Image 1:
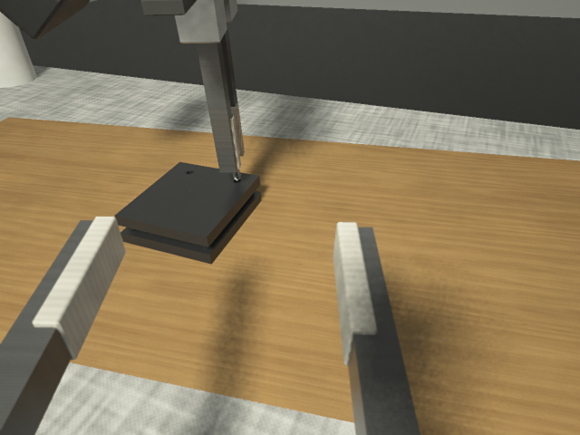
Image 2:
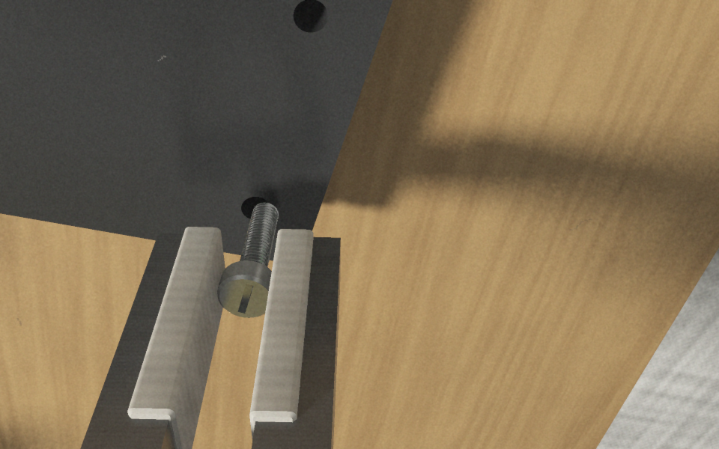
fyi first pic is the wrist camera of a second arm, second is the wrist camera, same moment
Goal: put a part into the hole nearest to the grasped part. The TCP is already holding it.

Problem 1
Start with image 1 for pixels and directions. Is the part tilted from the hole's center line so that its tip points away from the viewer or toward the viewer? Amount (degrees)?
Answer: 6.9° away
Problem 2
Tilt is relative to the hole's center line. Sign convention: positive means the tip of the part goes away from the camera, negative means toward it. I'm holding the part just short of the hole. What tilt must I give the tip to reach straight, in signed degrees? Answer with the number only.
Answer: -6.9
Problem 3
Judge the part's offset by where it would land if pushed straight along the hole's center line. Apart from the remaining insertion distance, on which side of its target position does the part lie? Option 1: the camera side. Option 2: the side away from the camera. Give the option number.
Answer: 2
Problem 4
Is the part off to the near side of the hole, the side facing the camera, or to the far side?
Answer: far
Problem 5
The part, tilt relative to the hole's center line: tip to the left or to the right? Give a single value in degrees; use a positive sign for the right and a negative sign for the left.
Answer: 3.1
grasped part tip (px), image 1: [237, 177]
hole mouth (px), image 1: [237, 181]
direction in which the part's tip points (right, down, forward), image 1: [0.06, 0.73, 0.68]
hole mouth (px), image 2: [255, 208]
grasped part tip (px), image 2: [265, 212]
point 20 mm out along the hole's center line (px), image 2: [253, 279]
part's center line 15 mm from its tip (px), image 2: [254, 263]
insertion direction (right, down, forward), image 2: [-0.09, -0.62, 0.78]
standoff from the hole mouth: 1.4 mm
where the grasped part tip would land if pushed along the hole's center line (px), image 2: [265, 207]
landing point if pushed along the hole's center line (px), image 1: [237, 179]
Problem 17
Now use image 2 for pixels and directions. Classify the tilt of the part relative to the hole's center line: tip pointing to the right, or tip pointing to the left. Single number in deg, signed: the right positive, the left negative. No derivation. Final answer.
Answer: 7.5
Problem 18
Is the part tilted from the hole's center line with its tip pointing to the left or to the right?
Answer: right
